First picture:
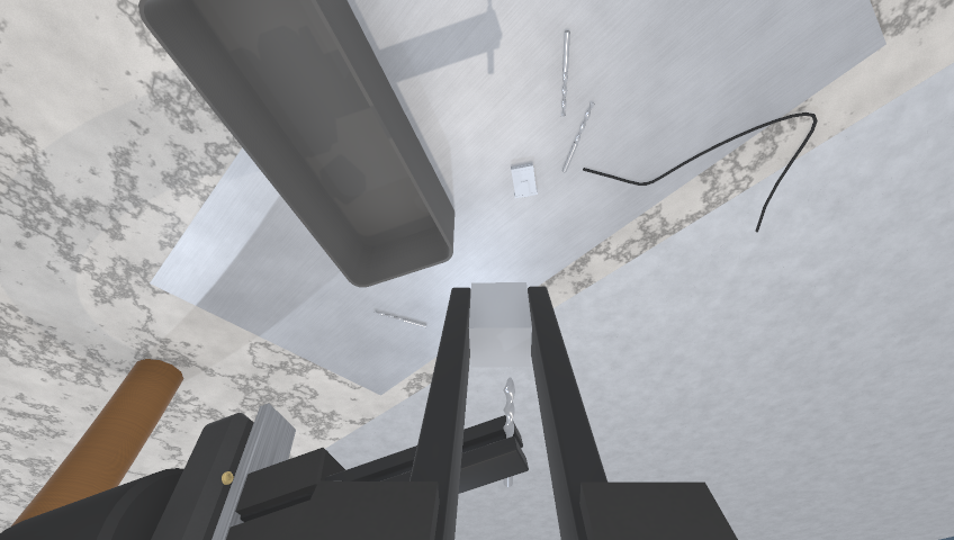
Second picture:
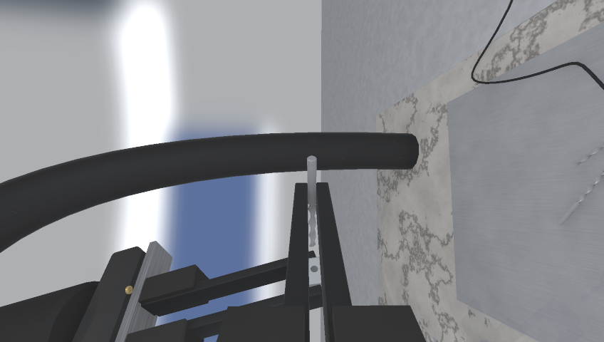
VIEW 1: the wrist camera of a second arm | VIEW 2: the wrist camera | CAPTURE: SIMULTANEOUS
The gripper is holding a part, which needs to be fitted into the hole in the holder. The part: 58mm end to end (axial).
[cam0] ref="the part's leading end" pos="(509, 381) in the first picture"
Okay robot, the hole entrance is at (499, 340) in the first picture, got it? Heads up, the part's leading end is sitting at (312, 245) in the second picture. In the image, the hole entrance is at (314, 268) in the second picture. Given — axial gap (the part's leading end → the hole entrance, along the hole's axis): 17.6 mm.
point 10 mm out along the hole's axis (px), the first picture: (499, 364)
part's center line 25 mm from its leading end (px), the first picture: (508, 430)
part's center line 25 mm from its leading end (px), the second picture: (312, 213)
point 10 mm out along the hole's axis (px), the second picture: (314, 258)
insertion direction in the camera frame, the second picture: [0.03, 0.78, 0.62]
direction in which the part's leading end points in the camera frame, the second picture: [0.03, 0.78, 0.62]
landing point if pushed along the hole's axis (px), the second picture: (312, 264)
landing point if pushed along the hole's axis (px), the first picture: (509, 341)

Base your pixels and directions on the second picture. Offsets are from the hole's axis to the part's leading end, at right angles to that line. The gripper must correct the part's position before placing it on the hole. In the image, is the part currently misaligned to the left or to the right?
To the left

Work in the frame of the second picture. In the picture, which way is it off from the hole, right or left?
left

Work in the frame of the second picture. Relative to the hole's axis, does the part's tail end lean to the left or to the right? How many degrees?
0°

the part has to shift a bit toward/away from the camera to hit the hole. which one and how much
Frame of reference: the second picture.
toward, 3.1 mm

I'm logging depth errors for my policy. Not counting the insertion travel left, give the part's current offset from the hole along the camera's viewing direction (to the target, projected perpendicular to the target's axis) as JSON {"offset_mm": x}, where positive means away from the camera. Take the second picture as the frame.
{"offset_mm": 3.1}
